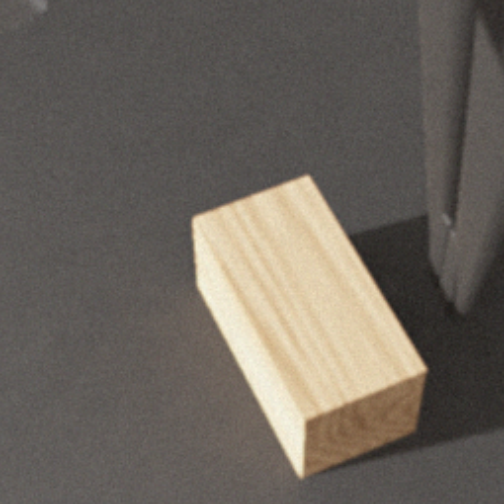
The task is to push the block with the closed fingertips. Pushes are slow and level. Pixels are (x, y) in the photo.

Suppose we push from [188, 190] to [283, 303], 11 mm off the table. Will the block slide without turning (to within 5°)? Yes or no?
Yes
